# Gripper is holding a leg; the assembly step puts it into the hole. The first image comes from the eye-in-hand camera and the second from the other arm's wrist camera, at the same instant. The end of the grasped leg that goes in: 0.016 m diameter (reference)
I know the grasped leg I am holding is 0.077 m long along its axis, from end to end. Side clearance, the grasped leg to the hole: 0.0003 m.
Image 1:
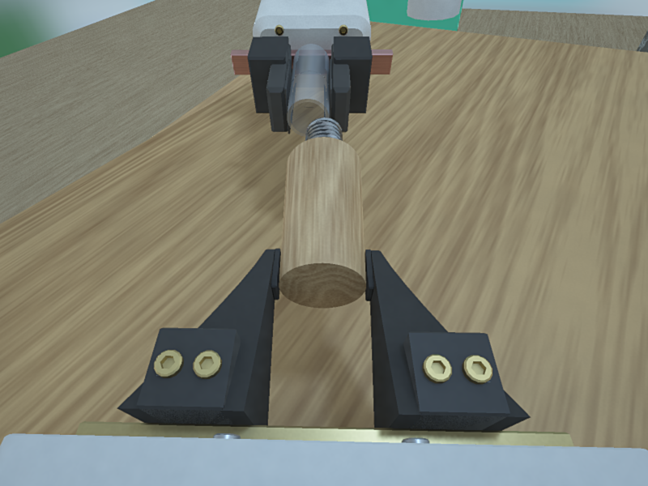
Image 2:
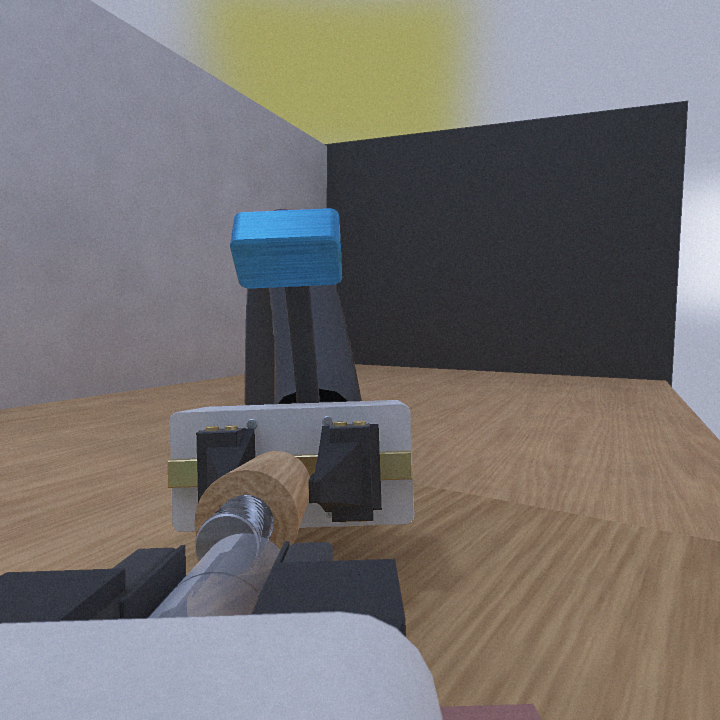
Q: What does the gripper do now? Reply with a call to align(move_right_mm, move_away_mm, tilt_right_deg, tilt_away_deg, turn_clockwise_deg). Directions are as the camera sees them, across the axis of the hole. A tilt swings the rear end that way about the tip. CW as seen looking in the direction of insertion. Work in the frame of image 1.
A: align(-7.3, 3.2, 0, 0, 0)
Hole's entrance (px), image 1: x=308, y=118
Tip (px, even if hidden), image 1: x=324, y=133
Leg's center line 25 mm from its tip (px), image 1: x=323, y=172
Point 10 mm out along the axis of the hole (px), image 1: x=307, y=131
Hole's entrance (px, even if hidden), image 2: x=244, y=580
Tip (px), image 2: x=226, y=546
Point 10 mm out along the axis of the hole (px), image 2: x=253, y=564
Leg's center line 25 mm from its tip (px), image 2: x=247, y=520
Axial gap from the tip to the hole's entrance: 1.51 cm
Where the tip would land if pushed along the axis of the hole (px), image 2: x=209, y=567
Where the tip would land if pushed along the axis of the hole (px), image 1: x=324, y=113

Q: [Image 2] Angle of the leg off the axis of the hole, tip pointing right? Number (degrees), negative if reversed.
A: 0

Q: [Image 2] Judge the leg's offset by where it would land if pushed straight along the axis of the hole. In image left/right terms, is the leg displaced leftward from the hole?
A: Yes

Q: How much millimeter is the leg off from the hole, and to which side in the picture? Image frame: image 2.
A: 7.5 mm to the left

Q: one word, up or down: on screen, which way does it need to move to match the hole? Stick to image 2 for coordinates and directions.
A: down

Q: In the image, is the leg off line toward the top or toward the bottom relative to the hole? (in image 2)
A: Toward the top
